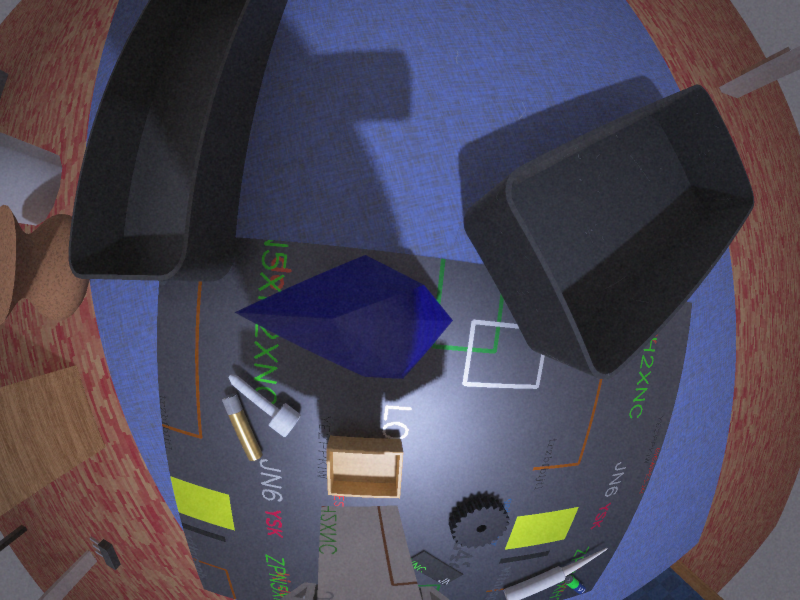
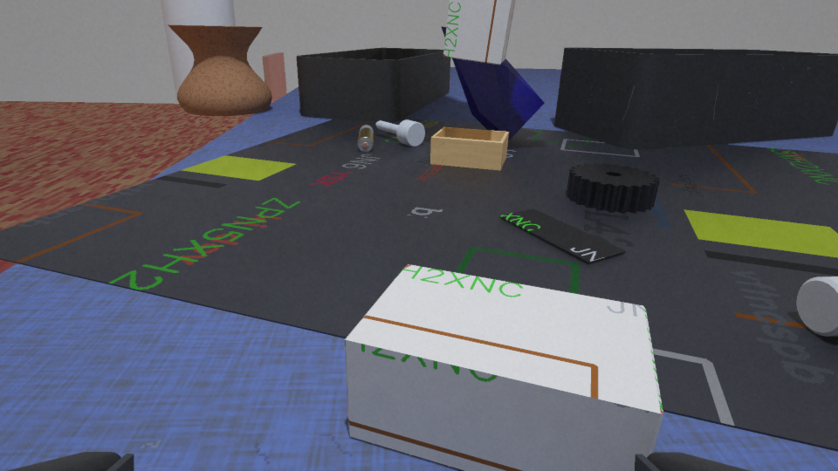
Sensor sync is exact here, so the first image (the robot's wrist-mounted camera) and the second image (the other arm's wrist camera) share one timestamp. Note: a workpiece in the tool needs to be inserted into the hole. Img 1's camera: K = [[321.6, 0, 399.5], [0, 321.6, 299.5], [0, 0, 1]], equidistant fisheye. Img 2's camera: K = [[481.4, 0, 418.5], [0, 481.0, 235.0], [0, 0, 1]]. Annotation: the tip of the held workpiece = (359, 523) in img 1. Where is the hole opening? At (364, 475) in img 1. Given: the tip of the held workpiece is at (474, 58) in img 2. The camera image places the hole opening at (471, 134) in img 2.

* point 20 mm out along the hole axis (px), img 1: (363, 495)
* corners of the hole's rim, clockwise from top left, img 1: (329, 451), (400, 455), (397, 496), (330, 493)
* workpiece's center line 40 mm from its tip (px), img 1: (366, 591)
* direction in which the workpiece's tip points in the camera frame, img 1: [-0.16, -0.11, 0.98]
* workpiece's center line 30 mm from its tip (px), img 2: (482, 3)
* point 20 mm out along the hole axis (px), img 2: (473, 101)
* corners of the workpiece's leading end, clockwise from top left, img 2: (444, 56), (452, 52), (504, 59), (499, 64)
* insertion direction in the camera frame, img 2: [-0.02, 0.92, 0.40]
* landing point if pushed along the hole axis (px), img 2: (470, 133)
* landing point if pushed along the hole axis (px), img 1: (362, 473)

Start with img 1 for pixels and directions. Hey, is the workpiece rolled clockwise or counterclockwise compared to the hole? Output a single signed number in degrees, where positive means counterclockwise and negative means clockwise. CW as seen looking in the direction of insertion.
0

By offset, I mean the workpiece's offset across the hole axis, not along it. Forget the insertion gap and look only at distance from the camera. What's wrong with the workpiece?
Too close to the camera.

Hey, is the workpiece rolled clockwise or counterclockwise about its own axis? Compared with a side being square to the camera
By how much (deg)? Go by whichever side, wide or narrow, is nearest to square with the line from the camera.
clockwise, 3°

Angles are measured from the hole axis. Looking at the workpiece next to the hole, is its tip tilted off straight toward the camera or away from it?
Its tip is tilted off toward the camera.

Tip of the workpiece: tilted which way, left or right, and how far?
6° to the left

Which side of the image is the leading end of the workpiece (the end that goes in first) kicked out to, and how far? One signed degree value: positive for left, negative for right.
6°

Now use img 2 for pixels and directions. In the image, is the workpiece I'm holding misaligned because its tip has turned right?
No
